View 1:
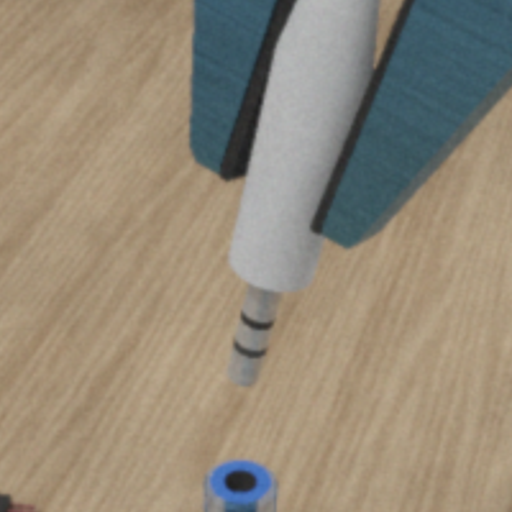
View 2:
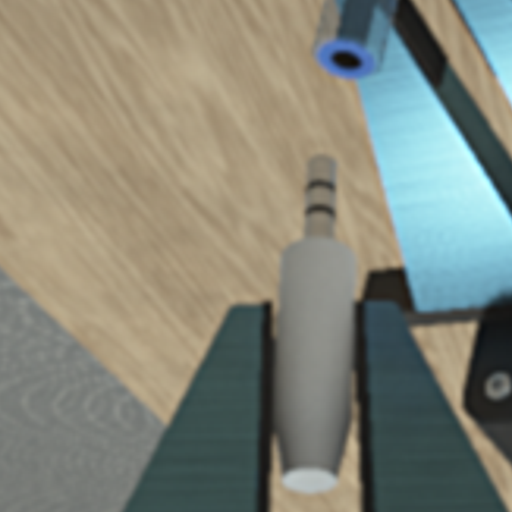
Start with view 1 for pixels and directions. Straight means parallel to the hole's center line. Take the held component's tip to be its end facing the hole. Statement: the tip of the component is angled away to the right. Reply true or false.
false
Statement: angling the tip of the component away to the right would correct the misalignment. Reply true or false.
true
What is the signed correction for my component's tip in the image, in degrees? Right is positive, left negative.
11°
